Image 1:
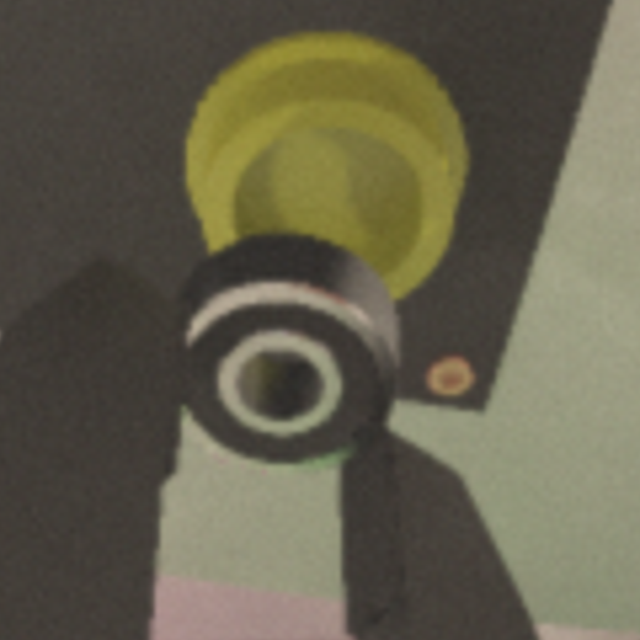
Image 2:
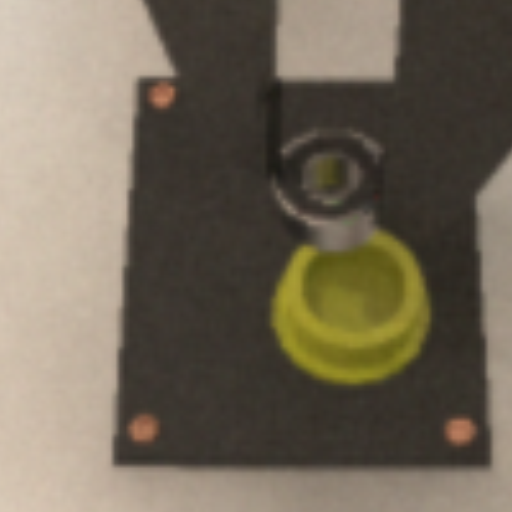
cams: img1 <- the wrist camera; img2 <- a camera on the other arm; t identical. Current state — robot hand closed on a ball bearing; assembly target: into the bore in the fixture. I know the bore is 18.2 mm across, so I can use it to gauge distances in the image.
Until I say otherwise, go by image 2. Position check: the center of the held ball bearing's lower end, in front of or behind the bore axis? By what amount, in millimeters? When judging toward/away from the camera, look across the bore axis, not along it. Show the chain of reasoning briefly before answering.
Image 2: leading end at (332,203), bore at (354,285)
Image 1: leading end at (285,328), bore at (328,212)
Let g be the gap along the axis, d the offset away from image 2's camera, and s the offset to the right in image 2
s ≈ -4.7 mm
In image 2 it looks 12.8 mm out along the axis: 0.48 g + 0.88 d + 0.02 s = 12.8
In image 1 it looks 9.1 mm out along the axis: 0.5 g - 0.82 d + 0.28 s = 9.1
Solving: g = 23.7 mm, d = 1.7 mm
Final answer: Behind, 1.7 mm
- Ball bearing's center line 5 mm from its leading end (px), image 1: (282,363)
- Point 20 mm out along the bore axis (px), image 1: (334,333)
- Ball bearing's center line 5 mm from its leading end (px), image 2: (331,185)
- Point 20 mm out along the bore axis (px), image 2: (359,226)
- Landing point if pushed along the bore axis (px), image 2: (327,274)
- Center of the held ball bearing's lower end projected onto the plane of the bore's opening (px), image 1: (285,185)
